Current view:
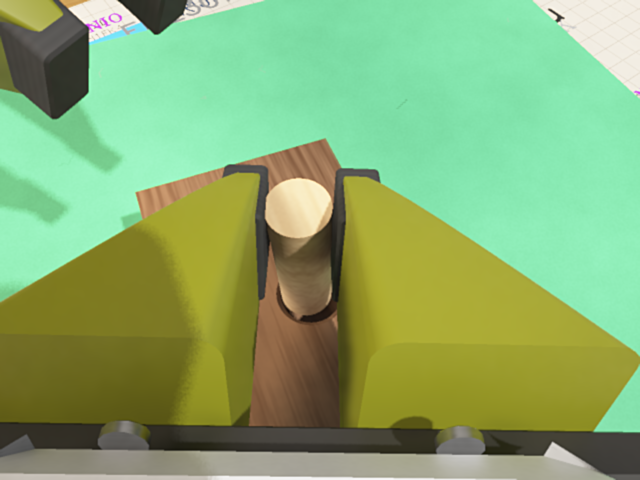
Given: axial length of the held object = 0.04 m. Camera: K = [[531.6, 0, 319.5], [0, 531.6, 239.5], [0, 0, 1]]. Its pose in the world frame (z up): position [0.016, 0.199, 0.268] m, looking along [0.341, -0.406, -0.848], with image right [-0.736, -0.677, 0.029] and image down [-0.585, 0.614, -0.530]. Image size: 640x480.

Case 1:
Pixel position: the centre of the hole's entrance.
[311, 292]
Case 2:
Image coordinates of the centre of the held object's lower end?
[306, 291]
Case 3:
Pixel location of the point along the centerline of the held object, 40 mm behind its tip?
[298, 208]
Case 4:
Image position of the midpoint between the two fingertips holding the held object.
[301, 209]
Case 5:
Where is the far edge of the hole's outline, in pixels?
[311, 266]
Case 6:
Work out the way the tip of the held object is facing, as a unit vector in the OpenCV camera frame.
[0.01, 0.45, 0.89]
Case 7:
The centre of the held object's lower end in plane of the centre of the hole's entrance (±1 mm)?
Yes
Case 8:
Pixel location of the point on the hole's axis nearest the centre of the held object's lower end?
[311, 291]
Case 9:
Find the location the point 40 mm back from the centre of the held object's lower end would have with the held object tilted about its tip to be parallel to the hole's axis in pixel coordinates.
[308, 191]
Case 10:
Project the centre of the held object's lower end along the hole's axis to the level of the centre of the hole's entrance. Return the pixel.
[306, 292]
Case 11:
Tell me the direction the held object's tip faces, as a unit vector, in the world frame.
[0.03, -0.09, -1.00]
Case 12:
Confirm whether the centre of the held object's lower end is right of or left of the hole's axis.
Left
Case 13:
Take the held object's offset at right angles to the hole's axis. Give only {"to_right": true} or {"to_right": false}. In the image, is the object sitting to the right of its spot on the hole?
{"to_right": false}
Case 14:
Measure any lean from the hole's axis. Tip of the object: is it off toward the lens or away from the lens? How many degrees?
Away from the lens, 5.0°
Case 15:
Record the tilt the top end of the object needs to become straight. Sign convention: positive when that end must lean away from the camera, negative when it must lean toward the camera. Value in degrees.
5.0°
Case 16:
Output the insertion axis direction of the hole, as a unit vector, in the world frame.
[0.00, 0.00, -1.00]
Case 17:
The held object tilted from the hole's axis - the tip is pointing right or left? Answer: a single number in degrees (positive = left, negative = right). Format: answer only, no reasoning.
-2.4
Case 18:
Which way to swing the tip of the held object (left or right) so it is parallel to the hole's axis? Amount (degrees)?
Left, 2.4 deg
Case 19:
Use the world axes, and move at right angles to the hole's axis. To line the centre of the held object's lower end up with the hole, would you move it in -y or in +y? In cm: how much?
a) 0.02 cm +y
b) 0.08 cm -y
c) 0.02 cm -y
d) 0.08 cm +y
b
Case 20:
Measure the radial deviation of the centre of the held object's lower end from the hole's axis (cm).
0.11 cm
